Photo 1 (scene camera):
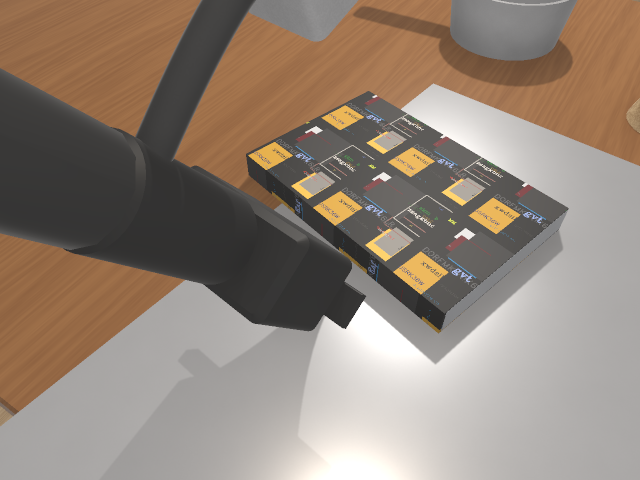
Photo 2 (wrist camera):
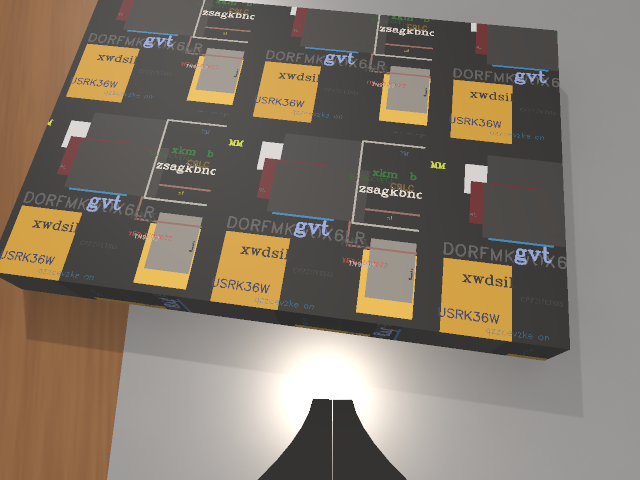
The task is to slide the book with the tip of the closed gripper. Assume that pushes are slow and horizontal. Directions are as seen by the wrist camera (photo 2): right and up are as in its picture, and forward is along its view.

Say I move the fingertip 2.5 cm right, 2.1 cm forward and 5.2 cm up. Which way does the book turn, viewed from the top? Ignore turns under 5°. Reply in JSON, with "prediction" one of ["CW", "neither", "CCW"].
{"prediction": "CCW"}

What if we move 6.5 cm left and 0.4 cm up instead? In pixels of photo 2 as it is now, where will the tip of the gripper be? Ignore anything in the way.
(133, 399)
